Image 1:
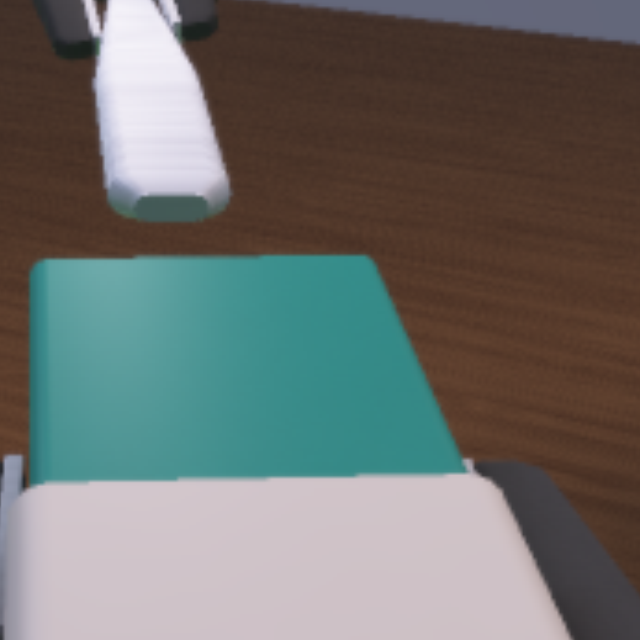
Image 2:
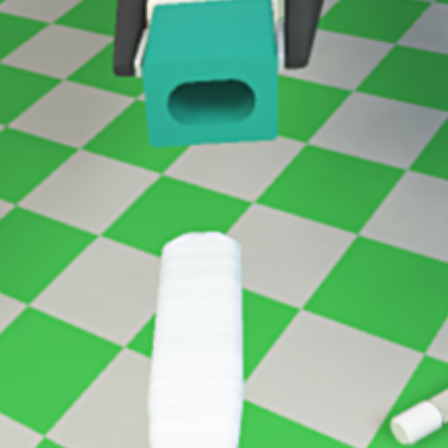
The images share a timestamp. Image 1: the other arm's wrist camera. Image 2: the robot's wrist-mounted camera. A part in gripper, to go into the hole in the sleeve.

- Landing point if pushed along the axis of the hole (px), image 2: (206, 125)
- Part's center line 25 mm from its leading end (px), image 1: (156, 130)

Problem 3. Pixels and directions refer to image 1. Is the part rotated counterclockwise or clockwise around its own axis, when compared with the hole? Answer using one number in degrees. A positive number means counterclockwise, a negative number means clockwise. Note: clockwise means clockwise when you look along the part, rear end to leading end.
0.9

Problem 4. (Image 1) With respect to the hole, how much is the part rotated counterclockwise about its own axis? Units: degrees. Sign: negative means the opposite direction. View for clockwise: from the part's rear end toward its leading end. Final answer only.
0.9
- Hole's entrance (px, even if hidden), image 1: (200, 363)
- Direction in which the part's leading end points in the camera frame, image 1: [0.05, 0.42, -0.91]
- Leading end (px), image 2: (201, 240)
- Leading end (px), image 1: (171, 208)
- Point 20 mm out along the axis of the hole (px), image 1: (181, 265)
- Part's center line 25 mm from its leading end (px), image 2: (198, 322)
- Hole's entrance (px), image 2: (211, 102)
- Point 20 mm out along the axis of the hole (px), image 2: (209, 145)

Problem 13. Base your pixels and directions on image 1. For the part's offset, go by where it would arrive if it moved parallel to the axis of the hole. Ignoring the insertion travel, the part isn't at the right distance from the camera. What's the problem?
It's too far from the camera.
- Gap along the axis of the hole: 47 mm

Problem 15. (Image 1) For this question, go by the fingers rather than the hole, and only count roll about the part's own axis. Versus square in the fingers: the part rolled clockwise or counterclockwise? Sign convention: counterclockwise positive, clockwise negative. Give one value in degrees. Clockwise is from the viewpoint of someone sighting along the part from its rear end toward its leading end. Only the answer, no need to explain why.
8.5
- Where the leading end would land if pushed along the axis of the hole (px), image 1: (213, 417)
